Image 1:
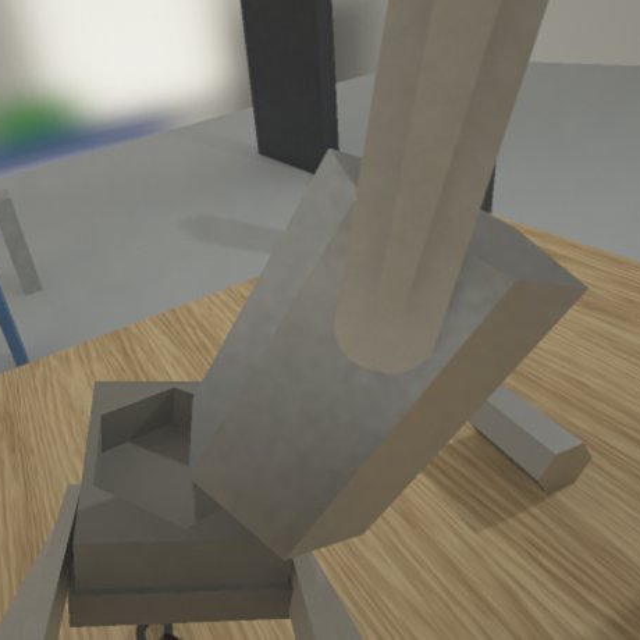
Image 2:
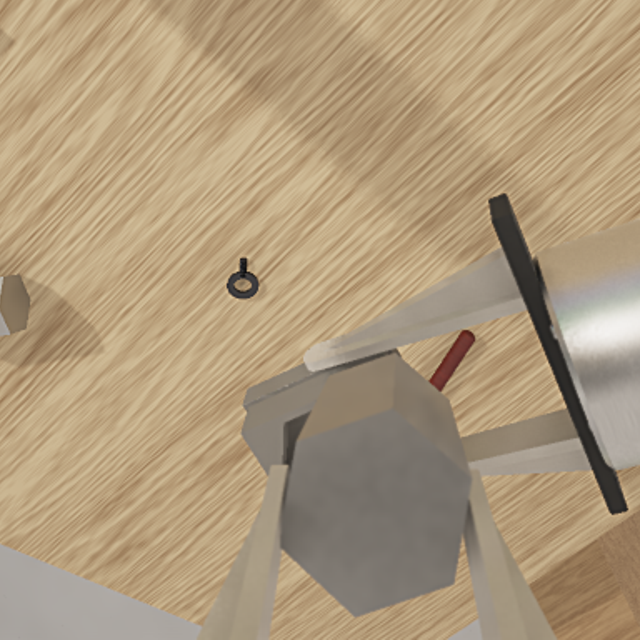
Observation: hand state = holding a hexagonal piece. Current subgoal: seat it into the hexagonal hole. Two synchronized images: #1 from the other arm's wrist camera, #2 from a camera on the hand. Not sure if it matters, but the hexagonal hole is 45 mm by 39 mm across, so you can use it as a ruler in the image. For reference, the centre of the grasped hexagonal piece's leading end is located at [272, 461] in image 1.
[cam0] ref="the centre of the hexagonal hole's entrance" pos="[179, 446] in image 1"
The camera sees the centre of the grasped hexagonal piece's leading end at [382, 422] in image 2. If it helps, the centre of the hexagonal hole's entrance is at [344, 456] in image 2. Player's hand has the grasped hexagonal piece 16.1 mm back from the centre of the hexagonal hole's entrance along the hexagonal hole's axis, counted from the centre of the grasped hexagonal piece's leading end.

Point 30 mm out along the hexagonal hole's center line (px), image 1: [185, 341]
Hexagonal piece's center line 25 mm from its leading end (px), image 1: [337, 369]
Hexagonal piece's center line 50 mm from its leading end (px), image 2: [375, 497]
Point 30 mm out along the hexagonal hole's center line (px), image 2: [341, 531]
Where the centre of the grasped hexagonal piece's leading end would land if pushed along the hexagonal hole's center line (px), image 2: [381, 390]
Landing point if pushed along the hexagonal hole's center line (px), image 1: [263, 519]
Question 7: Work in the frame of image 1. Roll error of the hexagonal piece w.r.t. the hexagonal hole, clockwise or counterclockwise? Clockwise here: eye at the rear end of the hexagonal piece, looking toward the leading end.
Clockwise
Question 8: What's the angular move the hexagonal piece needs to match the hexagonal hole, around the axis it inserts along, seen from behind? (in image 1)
7 degrees counterclockwise
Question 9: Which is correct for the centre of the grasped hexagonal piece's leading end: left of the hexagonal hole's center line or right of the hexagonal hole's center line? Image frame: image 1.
Right
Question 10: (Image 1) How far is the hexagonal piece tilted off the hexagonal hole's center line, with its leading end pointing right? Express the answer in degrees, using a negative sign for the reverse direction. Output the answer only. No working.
-19
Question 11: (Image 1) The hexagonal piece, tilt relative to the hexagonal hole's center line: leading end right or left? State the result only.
Left
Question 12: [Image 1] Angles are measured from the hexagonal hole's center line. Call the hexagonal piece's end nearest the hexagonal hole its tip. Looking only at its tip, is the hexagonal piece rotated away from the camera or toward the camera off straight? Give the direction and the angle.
Away from the camera, 2°
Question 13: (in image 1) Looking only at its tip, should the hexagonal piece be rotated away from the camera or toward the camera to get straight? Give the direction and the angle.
Toward the camera, 2°
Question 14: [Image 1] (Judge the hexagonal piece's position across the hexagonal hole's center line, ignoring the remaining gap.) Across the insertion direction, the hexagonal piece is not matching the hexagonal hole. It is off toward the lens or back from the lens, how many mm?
Toward the lens, 17.1 mm.
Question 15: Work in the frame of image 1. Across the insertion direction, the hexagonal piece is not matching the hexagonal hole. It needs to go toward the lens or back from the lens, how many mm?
Back from the lens, 17.1 mm.
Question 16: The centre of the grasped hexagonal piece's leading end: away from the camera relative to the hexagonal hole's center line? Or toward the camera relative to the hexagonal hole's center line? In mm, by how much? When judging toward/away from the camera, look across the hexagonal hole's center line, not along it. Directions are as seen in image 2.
Toward, 23.9 mm
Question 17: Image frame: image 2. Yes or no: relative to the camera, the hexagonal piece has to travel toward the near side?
No
